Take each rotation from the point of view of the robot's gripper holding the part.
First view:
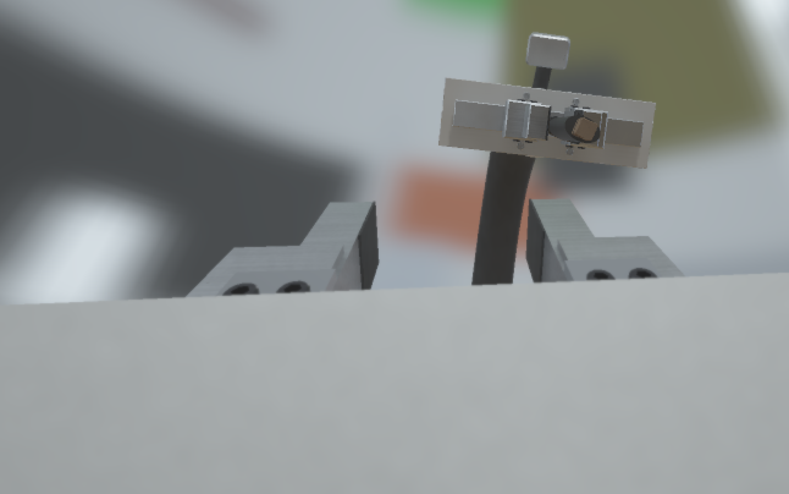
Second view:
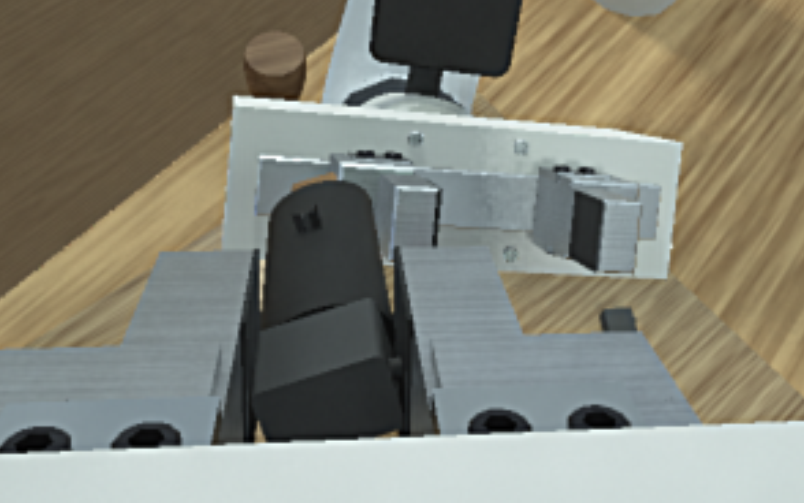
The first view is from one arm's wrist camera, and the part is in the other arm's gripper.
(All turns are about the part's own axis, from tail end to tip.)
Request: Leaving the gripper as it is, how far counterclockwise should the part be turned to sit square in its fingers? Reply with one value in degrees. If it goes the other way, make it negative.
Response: -17
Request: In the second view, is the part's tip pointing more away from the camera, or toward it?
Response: Away
